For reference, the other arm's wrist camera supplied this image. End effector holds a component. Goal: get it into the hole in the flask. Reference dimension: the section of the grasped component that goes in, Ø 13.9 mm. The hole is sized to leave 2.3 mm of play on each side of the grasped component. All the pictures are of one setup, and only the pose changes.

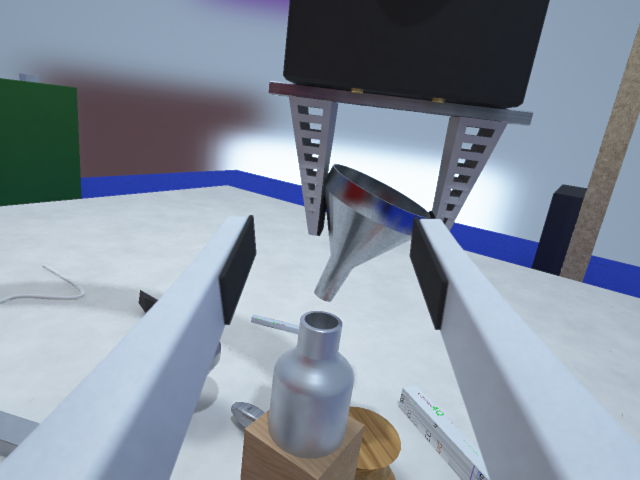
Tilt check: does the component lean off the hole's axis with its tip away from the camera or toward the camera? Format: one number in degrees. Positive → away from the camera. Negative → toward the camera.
1.7
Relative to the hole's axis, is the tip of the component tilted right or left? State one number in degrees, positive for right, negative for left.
-19.3
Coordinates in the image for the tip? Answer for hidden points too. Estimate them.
(323, 295)
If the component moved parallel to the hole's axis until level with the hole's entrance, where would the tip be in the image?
(320, 316)
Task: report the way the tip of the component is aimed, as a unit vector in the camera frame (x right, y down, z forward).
[-0.44, 0.84, 0.31]

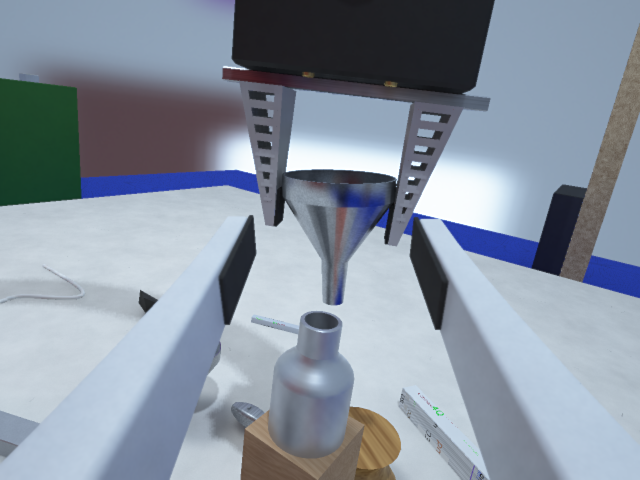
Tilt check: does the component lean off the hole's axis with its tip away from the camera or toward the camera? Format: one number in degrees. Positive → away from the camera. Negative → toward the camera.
-0.5
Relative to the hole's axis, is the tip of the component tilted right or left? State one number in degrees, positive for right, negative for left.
5.1
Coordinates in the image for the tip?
(332, 300)
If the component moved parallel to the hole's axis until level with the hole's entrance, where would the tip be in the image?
(329, 324)
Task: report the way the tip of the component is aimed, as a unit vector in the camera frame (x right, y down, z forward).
[-0.03, 0.96, 0.27]
